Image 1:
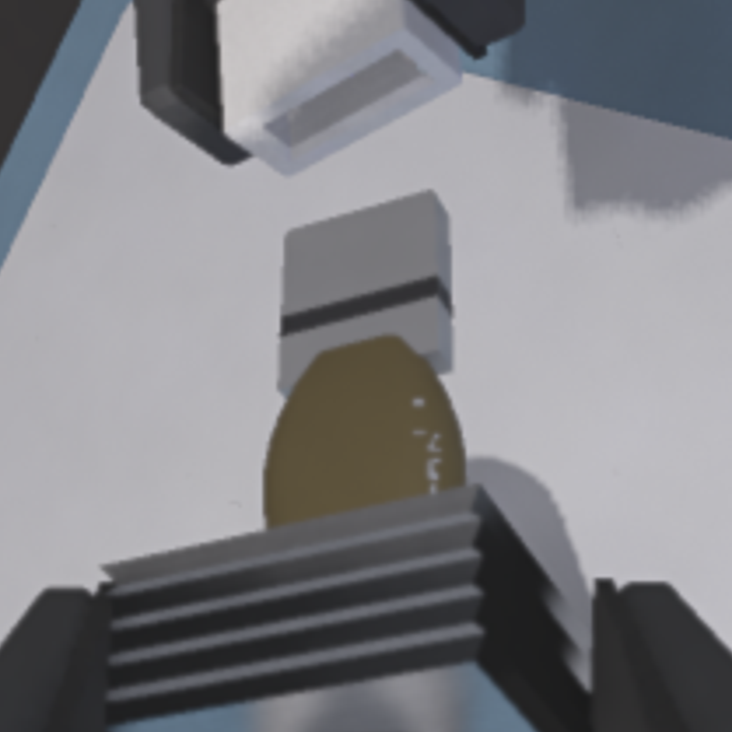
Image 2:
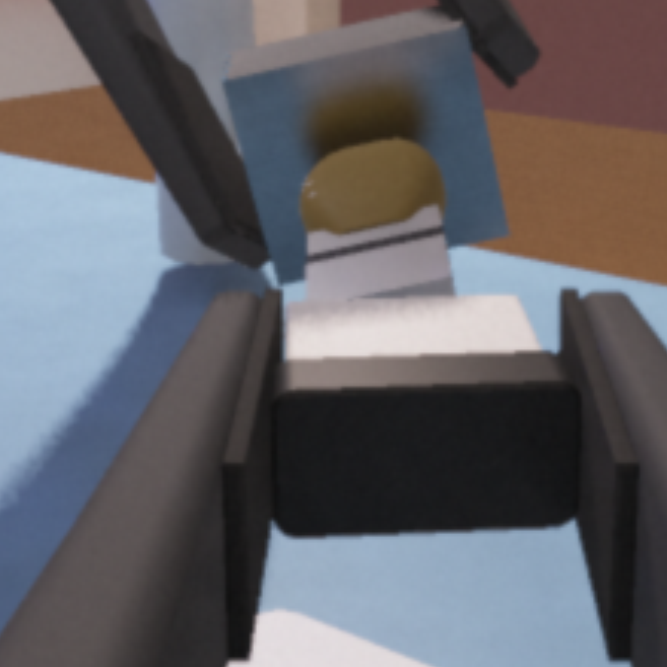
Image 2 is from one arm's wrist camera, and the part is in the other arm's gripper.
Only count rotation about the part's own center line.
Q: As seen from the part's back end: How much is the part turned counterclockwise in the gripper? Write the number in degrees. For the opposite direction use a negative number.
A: 25

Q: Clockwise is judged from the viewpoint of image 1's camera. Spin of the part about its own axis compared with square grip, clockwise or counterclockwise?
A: Counterclockwise

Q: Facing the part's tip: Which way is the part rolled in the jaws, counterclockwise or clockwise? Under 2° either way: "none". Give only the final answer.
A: Clockwise

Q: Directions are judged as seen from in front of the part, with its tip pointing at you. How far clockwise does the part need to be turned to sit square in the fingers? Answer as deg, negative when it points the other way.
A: -25

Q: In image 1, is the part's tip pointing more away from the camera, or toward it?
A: Away
